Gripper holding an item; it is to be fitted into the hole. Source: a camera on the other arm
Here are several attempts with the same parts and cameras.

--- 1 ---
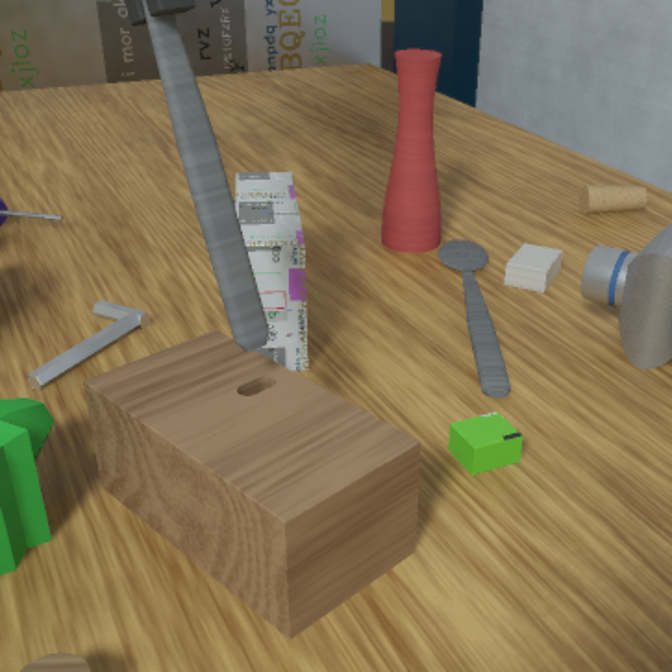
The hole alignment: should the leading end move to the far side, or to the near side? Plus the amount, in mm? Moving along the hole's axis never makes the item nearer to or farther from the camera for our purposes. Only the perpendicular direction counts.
0.5 mm to the far side
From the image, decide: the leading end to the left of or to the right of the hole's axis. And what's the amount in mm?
0.4 mm right
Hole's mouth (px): [256, 386]
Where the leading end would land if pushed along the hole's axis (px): [258, 386]

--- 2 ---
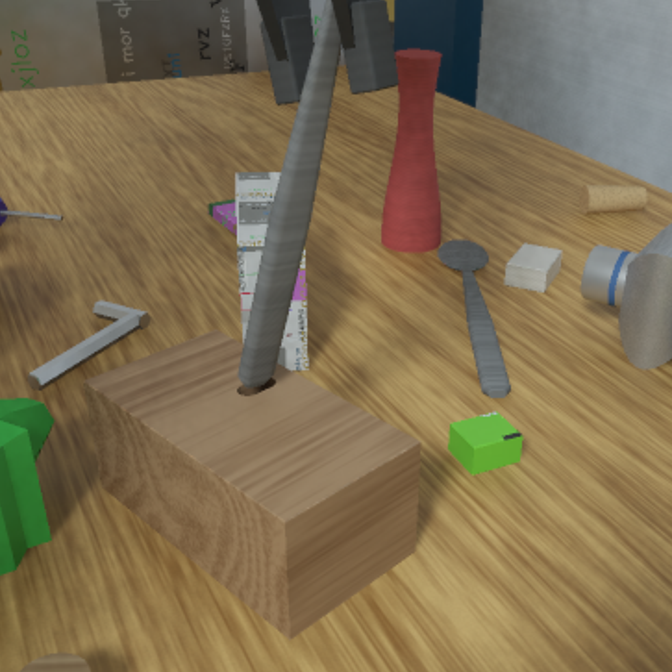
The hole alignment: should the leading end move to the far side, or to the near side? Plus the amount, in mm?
2.5 mm to the far side
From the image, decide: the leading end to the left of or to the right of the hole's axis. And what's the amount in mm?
0.7 mm left
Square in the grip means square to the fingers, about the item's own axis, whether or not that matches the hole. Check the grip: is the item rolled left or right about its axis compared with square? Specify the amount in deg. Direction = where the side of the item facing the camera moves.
26° left
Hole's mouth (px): [256, 386]
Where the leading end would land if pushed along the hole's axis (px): [254, 390]

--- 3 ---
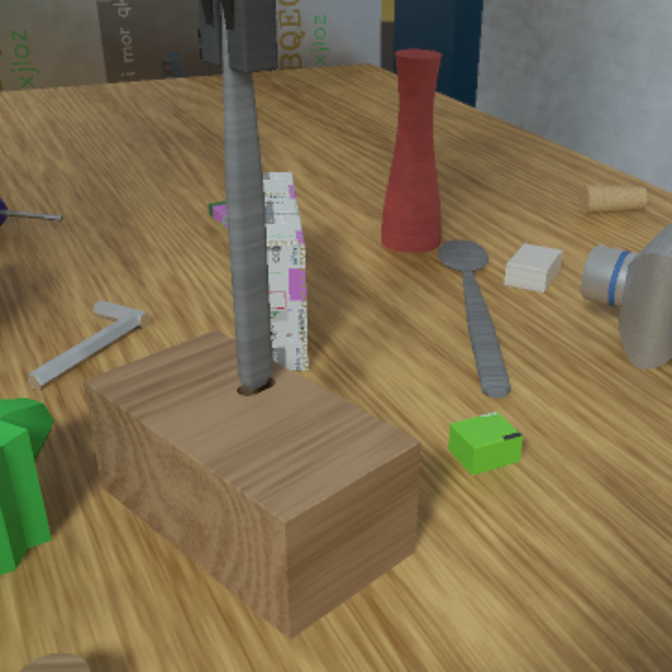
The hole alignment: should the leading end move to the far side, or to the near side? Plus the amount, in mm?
0.0 mm
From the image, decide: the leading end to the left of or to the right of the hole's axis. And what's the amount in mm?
0.0 mm
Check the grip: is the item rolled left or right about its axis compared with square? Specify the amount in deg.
0°
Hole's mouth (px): [256, 386]
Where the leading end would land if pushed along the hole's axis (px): [256, 386]

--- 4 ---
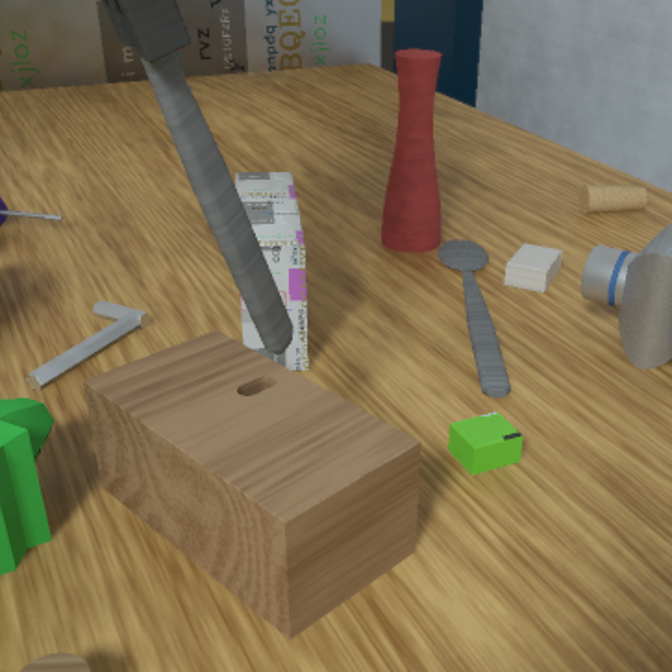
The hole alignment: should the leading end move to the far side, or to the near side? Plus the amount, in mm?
4.5 mm to the far side
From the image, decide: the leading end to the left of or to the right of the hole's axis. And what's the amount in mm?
8.9 mm right
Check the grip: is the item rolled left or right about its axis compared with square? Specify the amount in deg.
30° right
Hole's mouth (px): [256, 386]
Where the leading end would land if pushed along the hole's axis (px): [285, 392]

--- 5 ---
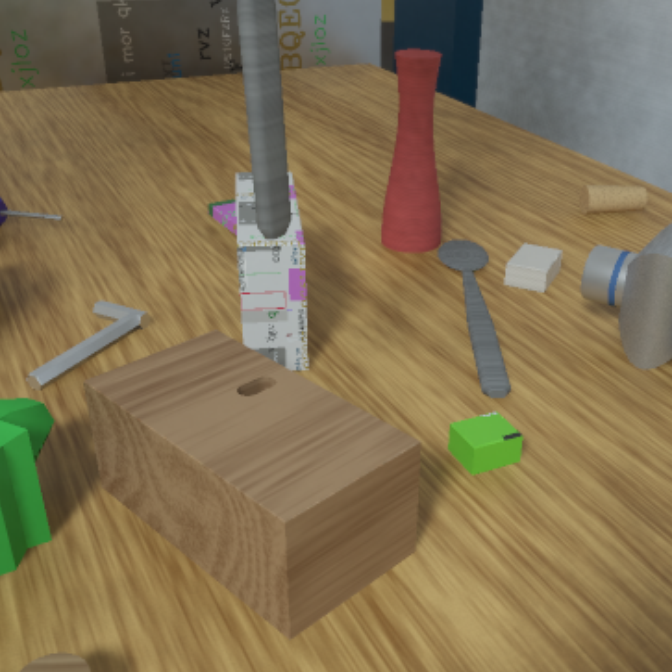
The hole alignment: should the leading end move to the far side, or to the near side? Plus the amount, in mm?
5.9 mm to the near side
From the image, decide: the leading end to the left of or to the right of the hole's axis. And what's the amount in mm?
8.1 mm right
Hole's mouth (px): [256, 386]
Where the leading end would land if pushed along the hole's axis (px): [281, 375]

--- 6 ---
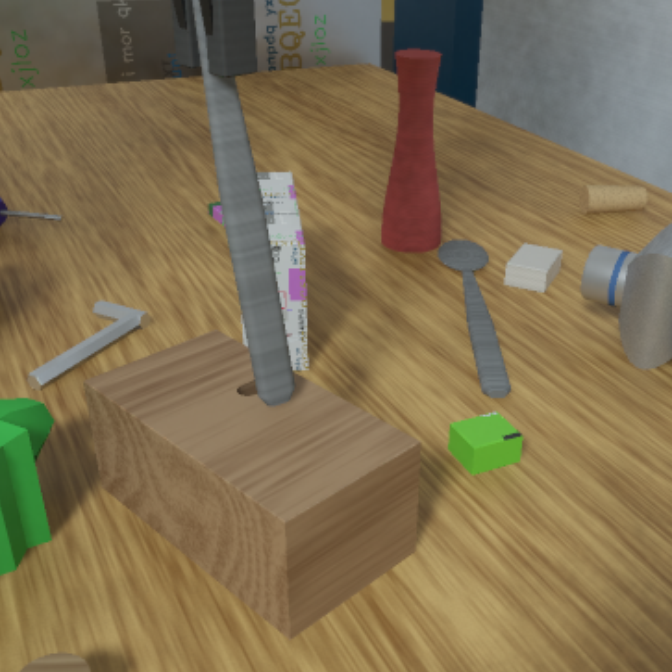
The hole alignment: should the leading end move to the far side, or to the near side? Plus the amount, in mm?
11.4 mm to the far side
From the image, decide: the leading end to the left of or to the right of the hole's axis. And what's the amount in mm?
6.6 mm right
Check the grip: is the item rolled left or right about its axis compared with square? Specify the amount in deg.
14° left
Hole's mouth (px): [256, 386]
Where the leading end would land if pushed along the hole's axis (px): [279, 403]

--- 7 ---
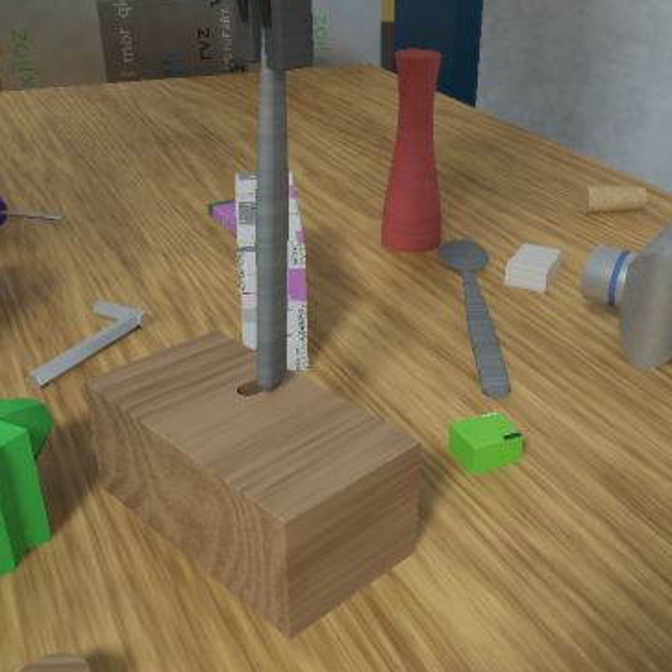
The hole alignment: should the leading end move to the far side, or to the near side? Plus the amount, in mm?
3.1 mm to the far side
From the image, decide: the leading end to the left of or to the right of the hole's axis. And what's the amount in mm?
4.6 mm right
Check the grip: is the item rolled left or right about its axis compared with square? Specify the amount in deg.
19° right
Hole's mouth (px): [256, 386]
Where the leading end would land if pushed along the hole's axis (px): [271, 390]

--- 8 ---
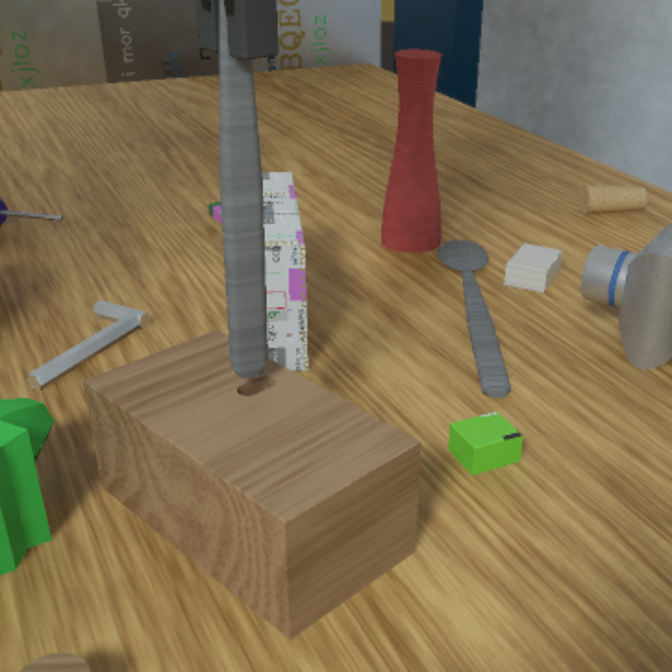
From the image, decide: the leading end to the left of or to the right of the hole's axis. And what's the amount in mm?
1.9 mm left
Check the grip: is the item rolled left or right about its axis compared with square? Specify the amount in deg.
18° left
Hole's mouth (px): [256, 386]
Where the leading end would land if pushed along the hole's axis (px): [250, 386]
